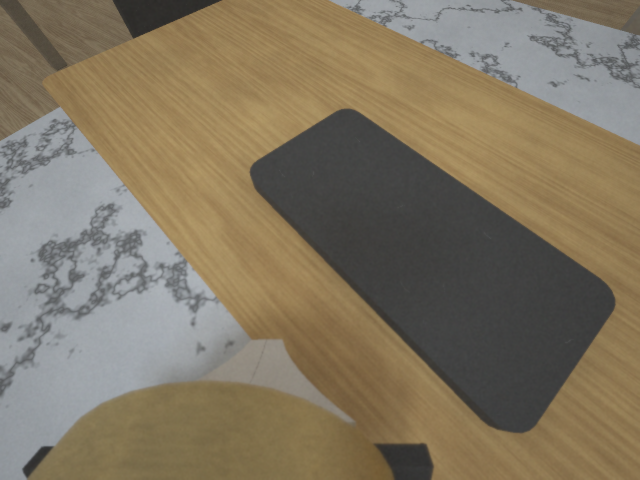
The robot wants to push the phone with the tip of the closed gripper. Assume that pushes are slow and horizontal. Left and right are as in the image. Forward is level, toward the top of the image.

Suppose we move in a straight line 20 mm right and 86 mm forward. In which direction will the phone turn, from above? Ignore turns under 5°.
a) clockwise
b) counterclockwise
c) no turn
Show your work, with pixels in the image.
The push goes from [267, 347] to [318, 179].
In the image, it goes mostly up.
The center of mass is at [405, 228].
The push's line passes left of the center of mass.
Pushing up, left of the center of mass, turns it clockwise.
Answer: a
